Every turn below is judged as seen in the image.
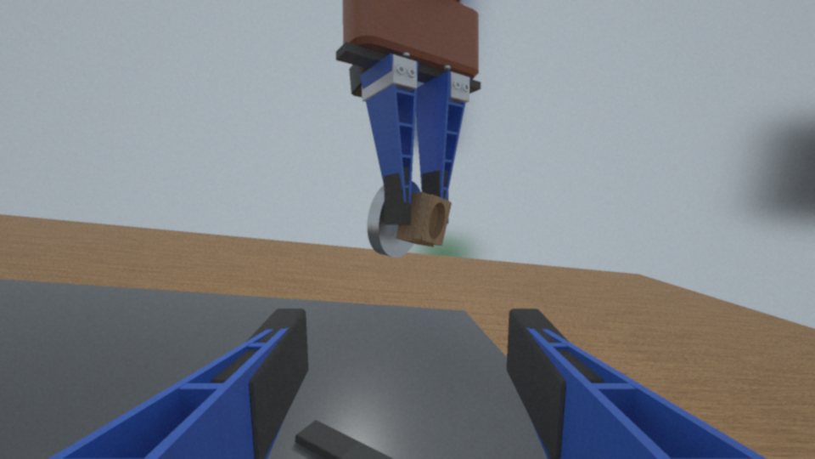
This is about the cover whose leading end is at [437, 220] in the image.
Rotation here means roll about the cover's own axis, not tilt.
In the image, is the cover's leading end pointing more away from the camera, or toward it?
Toward

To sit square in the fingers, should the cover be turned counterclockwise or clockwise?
Counterclockwise
